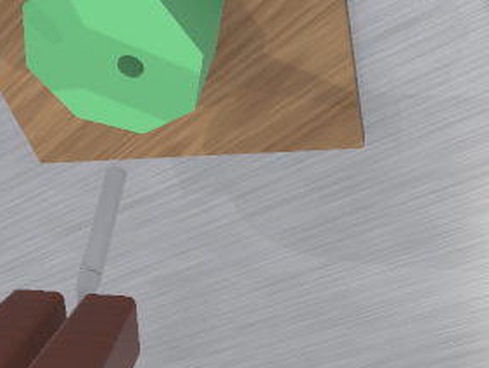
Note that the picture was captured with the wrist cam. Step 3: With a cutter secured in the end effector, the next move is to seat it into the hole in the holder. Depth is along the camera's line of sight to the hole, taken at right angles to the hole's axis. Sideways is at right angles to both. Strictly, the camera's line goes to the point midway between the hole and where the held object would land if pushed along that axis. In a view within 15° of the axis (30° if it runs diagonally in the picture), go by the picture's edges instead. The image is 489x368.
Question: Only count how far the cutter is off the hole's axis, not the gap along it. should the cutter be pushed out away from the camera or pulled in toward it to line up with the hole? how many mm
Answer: pulled in toward the camera, 15.0 mm
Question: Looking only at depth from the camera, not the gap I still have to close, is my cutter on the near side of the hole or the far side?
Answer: It's on the far side.
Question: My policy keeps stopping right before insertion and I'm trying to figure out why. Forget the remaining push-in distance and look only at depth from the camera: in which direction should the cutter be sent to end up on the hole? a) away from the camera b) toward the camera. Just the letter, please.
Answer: b
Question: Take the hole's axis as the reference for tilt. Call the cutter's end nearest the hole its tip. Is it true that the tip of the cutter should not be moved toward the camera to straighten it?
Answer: Yes
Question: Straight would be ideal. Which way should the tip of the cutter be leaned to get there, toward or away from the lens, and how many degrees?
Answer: Away from the lens, 9°
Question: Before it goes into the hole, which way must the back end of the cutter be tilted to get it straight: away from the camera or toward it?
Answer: The back end must be tilted 9° toward the camera.
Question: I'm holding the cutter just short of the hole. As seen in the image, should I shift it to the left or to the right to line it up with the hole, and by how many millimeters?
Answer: To the left, 6.3 mm
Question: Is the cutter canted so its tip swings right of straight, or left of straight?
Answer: Left
